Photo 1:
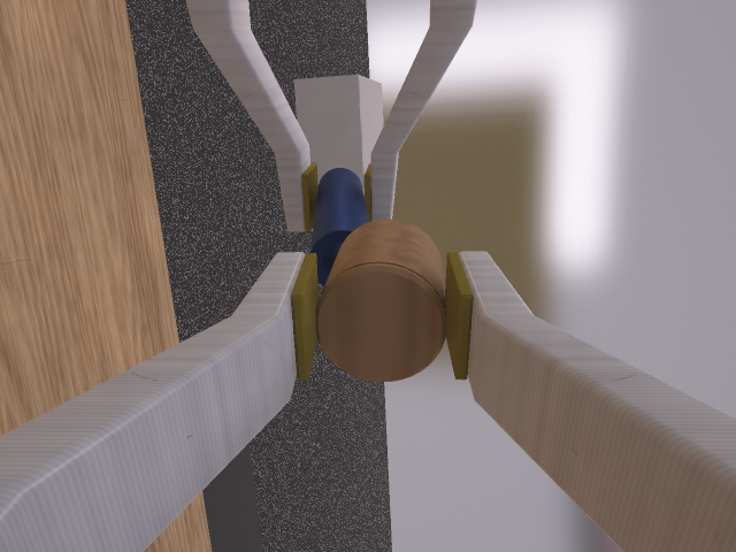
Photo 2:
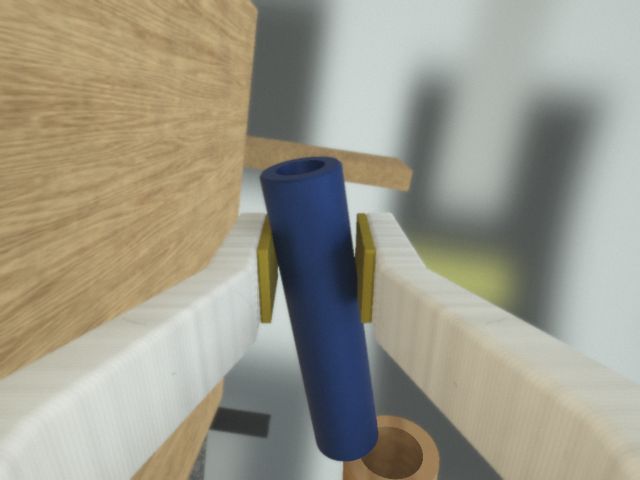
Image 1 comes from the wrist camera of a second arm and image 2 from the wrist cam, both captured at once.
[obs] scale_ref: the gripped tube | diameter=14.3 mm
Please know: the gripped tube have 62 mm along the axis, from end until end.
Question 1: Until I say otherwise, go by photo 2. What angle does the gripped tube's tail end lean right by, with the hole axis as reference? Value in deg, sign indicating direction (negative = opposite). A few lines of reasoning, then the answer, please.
Tip at (346, 434)
50 mm back along its center line: (311, 233)
If it were straight, that would be at (354, 230)
The difference has a component of 42.0 px left
At about 5.51 px/mm, that's 42.0 / 5.51 = 7.6 mm
Its tail end leans asin(7.6 / 50) = 9° that way, so its tip points right
So: -9
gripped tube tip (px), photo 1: (342, 261)
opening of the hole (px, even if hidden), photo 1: (388, 269)
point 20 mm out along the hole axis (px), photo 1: (394, 237)
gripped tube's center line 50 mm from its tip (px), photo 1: (340, 199)
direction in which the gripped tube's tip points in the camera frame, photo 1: [0.06, 0.41, -0.91]
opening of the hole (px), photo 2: (390, 451)
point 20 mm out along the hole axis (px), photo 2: (397, 383)
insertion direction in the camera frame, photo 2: [0.00, 0.91, 0.42]
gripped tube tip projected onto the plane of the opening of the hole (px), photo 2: (346, 449)
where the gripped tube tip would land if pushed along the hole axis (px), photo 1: (339, 270)
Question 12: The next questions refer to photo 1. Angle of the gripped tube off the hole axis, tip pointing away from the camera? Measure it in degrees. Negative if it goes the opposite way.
-2
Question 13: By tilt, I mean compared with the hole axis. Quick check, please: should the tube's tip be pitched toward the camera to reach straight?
No
